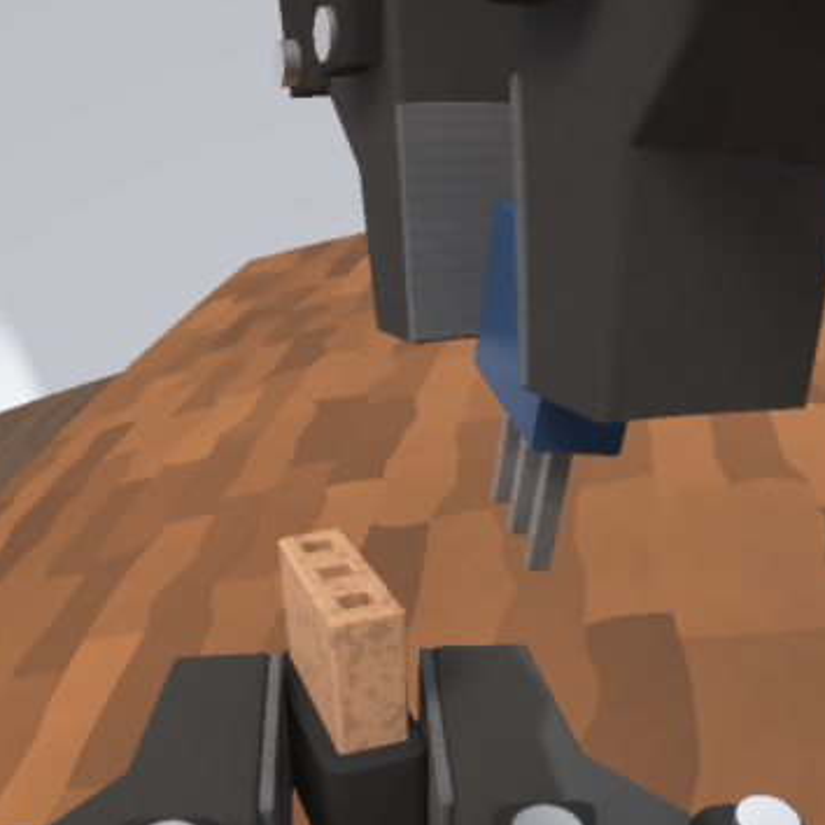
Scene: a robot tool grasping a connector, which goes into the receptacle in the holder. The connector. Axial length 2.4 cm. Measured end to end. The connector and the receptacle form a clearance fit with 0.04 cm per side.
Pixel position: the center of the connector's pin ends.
[517, 529]
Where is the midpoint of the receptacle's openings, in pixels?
[336, 568]
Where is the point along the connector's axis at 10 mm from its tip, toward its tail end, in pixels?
[539, 409]
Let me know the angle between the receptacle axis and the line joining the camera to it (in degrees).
65
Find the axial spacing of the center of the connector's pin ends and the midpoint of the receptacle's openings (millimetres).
1.8
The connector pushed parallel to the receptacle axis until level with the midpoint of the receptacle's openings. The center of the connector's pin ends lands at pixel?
[517, 551]
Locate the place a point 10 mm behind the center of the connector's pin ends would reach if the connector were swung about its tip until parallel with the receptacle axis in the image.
[522, 404]
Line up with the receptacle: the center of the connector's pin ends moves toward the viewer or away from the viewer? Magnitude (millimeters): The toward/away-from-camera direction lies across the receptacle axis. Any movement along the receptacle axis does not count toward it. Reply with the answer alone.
2.8 mm toward
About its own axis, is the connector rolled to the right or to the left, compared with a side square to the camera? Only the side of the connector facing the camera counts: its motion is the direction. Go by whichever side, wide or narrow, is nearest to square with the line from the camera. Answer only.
Right
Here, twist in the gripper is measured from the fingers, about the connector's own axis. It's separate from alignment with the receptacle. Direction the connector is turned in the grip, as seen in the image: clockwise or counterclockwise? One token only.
clockwise
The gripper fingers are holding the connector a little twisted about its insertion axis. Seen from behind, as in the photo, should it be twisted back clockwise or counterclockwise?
Counterclockwise
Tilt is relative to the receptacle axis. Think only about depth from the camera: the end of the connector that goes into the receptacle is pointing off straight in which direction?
Away from the camera
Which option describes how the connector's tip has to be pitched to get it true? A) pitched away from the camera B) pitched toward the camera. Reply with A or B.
B
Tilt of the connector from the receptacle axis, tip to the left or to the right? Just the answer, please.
Left
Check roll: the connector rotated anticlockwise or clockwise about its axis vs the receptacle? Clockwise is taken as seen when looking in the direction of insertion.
Clockwise
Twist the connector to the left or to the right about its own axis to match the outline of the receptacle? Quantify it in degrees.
10° right
